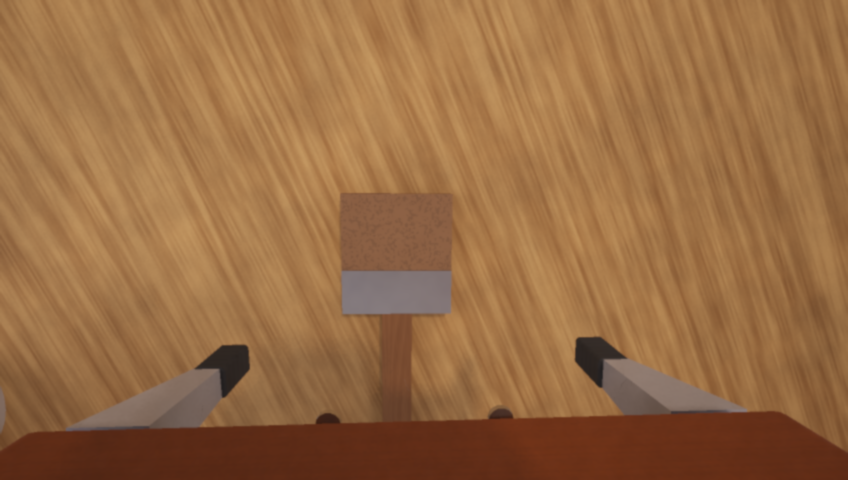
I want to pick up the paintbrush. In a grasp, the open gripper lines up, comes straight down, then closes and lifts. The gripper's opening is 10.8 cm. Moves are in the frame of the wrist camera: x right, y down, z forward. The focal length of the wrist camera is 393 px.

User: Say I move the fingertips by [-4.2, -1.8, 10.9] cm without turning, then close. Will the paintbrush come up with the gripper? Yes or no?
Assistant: No

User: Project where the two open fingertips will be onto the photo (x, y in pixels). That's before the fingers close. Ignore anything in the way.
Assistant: [260, 273] and [438, 270]

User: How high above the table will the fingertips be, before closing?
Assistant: 0.3 cm
